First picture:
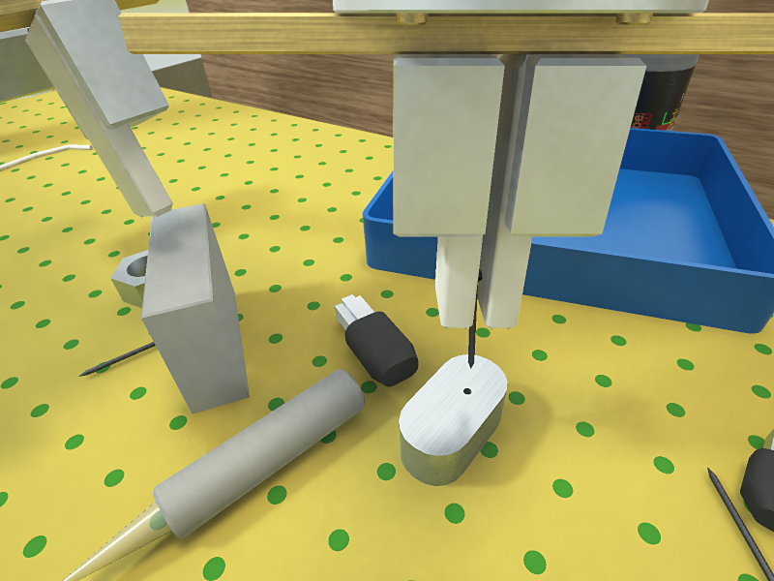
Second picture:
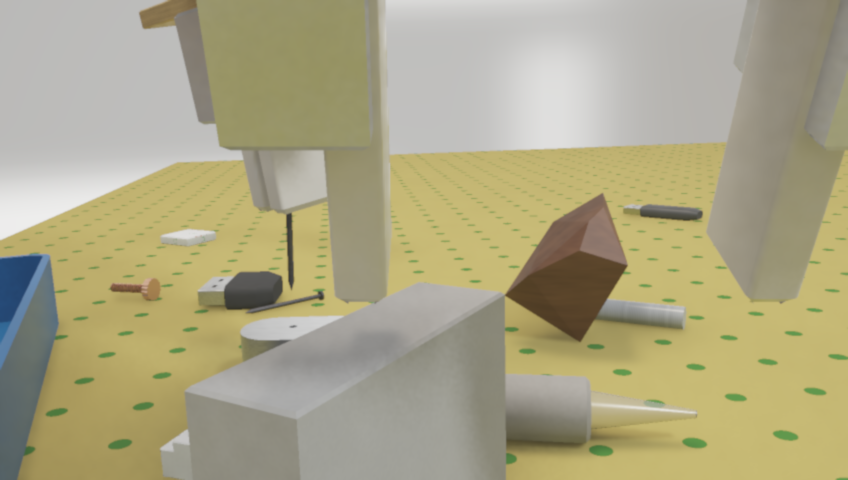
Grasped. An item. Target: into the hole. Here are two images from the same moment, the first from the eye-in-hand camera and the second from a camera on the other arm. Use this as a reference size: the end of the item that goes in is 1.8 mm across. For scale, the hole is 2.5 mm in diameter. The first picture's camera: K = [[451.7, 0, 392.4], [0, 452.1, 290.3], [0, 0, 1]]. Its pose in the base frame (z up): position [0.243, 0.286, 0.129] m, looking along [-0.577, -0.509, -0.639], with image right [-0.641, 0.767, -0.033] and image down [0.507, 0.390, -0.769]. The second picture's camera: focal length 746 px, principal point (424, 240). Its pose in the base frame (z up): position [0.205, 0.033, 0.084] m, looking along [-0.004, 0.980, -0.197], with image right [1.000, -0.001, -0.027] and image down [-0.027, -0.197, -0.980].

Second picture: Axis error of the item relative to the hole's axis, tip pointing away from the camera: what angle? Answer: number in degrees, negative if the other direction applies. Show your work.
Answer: Tip at (291, 290)
20 mm back along its center line: (289, 223)
If it were straight, that would be at (287, 223)
The difference has a component of 0.5 px toward the camera
At about 0.58 px/mm, that's 0.5 / 0.58 = 0.9 mm
Its upper end leans asin(0.9 / 20) = 3° that way, so its tip points away from the camera
So: 3
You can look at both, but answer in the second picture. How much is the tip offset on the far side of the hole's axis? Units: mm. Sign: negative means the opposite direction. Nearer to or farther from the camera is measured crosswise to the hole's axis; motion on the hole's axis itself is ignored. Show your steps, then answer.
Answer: The second picture: tip at (291, 290), hole at (293, 326)
The first picture: tip at (470, 368), hole at (467, 391)
Let g be the gap along the axis, d the offset away from the second picture's camera, and s the offset to the right in the second picture
s ≈ 0.2 mm
In the second picture it looks 10.6 mm out along the axis: 0.95 g + 0.3 d = 10.6
In the first picture it looks 0.2 mm across the axis (right is positive): 0.96 d - 0.29 s = 0.2
Solving: g = 11.1 mm, d = 0.3 mm
So: 0.3
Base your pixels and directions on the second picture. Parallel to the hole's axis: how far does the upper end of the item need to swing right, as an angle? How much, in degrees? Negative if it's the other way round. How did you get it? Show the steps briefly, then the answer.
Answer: Tip at (291, 290)
20 mm back along its center line: (289, 223)
If it were straight, that would be at (287, 223)
The difference has a component of 2.0 px right
At about 3.53 px/mm, that's 2.0 / 3.53 = 0.6 mm
Its upper end leans asin(0.6 / 20) = 2° that way, so its tip points left
So: -2
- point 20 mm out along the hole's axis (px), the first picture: (472, 346)
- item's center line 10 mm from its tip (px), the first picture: (471, 344)
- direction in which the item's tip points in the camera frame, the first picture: [0.09, 0.76, 0.64]
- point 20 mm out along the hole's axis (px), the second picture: (289, 260)
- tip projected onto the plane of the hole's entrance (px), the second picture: (293, 326)
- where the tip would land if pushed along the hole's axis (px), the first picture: (468, 392)
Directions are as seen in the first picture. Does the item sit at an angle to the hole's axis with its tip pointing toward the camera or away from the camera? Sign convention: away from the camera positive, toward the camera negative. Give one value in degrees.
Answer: 1
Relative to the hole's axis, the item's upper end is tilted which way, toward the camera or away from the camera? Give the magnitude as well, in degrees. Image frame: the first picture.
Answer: toward, 1°
